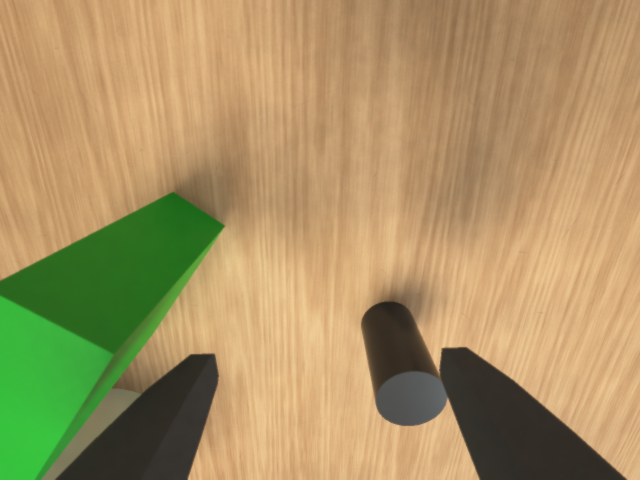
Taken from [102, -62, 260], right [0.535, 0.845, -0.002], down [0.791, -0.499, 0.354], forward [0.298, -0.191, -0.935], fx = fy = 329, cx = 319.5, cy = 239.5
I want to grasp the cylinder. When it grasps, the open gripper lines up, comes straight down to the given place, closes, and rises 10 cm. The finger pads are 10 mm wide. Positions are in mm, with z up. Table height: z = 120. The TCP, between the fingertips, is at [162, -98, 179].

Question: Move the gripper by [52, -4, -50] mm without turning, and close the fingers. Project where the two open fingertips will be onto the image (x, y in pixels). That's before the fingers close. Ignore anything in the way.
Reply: [306, 367] and [444, 364]

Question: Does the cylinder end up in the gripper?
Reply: No

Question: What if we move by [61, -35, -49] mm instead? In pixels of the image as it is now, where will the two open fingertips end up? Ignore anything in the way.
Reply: [265, 407] and [396, 404]

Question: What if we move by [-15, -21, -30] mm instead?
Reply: [172, 307] and [347, 302]

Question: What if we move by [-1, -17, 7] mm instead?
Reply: [163, 405] and [395, 400]

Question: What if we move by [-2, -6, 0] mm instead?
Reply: [196, 368] and [418, 362]

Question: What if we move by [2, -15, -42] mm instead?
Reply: [221, 313] and [378, 308]

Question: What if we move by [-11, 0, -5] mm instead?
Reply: [199, 329] and [419, 323]

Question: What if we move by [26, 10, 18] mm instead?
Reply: [287, 458] and [538, 453]
